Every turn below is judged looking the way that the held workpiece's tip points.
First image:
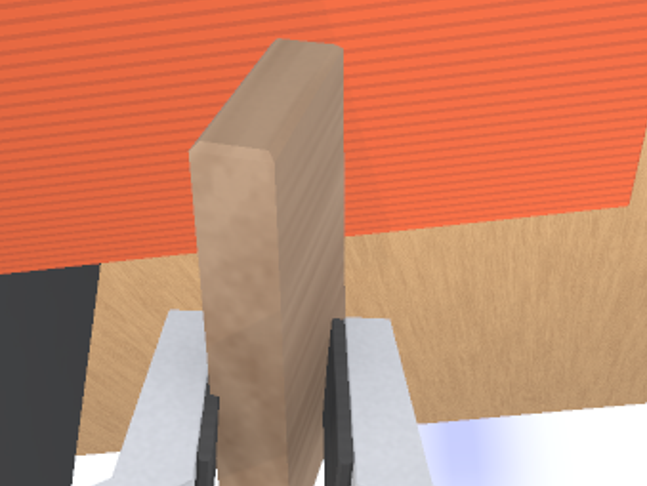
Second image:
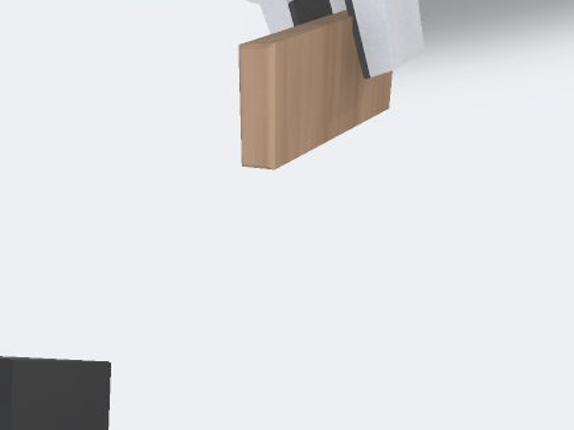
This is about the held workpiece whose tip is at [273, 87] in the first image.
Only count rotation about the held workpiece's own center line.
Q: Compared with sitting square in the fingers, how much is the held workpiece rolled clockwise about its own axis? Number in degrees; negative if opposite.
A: -17

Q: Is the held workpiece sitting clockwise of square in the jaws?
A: No
